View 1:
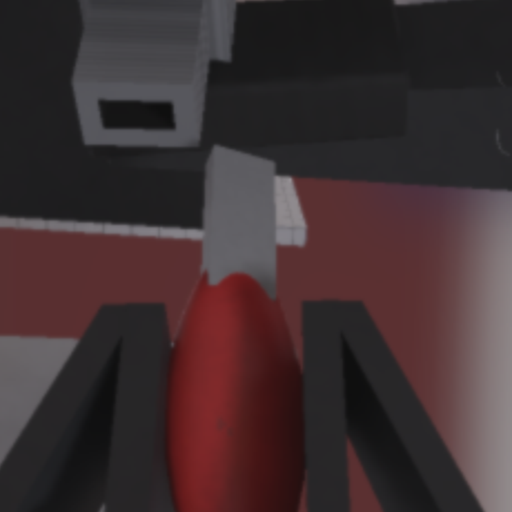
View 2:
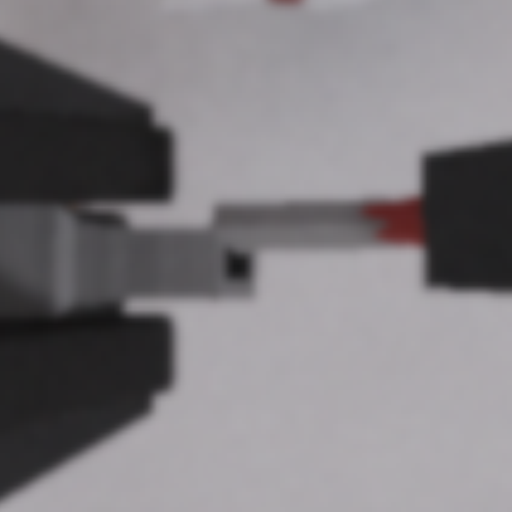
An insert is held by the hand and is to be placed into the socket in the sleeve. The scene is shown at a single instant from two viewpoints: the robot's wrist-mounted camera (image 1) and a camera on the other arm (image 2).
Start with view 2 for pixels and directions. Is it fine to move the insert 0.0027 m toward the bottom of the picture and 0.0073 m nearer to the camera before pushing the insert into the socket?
Not yet. That move goes the wrong way. Swing the insert's rear end 2° further from the camera, pivoting on its tip. Turn it 21° anticlockwise, as seen from its rear end. Shift the insert 0.0027 m toward the bottom of the picture and 0.0073 m further from the camera. Then push it straight in.
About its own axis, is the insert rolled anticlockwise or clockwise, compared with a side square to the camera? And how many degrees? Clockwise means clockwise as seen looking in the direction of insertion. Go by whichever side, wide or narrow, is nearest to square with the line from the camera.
Can't tell exactly from this view: somewhere between 42° clockwise and 6° clockwise. I'd look again from closer, or from another side.
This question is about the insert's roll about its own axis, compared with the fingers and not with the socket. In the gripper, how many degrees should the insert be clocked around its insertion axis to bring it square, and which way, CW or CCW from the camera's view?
21° CCW
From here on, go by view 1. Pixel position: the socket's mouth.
x=137, y=115
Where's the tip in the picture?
x=240, y=162
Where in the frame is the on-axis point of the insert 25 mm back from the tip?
x=236, y=439
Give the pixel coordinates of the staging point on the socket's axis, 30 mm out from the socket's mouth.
x=81, y=448
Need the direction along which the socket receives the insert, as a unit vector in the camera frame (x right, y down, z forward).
[-0.05, -0.78, 0.62]
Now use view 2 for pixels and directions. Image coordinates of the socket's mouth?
x=238, y=264
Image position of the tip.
x=223, y=228
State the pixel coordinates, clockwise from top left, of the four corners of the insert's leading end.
x=213, y=203, x=238, y=228, x=234, y=252, x=208, y=228
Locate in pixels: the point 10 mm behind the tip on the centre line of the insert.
x=350, y=225
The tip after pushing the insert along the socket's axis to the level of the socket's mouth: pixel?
x=201, y=228
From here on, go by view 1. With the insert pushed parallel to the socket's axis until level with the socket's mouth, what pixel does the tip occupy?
x=241, y=146
